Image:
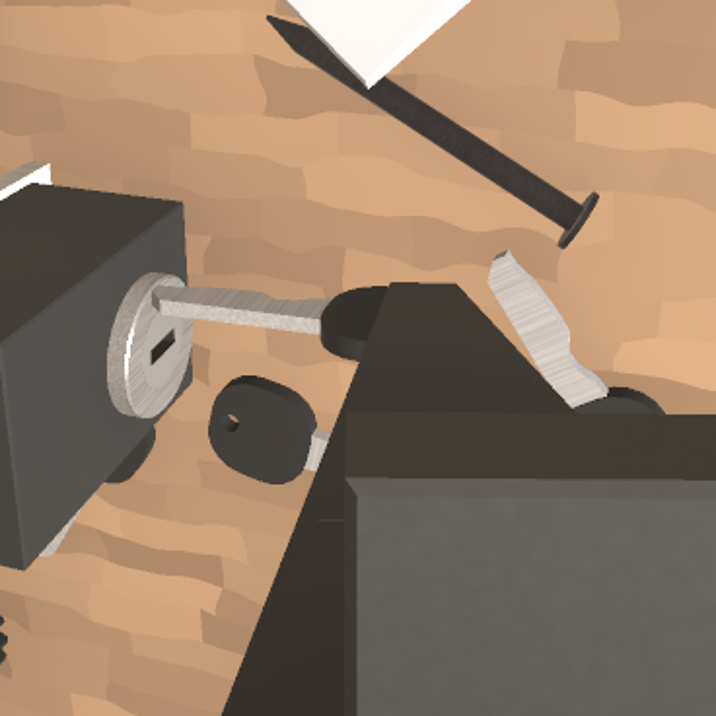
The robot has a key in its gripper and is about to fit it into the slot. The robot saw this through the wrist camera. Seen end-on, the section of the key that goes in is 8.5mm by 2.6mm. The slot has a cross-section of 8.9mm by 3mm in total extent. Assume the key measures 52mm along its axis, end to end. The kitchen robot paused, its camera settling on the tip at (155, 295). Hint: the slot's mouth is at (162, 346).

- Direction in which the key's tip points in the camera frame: [-0.96, -0.08, 0.26]
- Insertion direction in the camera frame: [-0.95, -0.10, 0.29]
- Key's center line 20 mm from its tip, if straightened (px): (264, 312)
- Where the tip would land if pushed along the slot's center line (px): (154, 294)
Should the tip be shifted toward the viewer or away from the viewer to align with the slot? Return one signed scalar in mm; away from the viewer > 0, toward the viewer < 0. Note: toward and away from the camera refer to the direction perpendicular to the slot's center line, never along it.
+7
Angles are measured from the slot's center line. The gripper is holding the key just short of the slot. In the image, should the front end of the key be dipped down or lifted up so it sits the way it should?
up
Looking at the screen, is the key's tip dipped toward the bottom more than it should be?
Yes
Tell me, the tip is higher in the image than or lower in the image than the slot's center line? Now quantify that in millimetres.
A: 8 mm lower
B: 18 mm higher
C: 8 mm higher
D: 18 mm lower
C
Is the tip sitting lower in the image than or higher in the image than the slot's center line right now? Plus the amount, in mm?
Higher, 8 mm
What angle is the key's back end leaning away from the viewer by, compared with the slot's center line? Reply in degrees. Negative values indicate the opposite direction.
+1
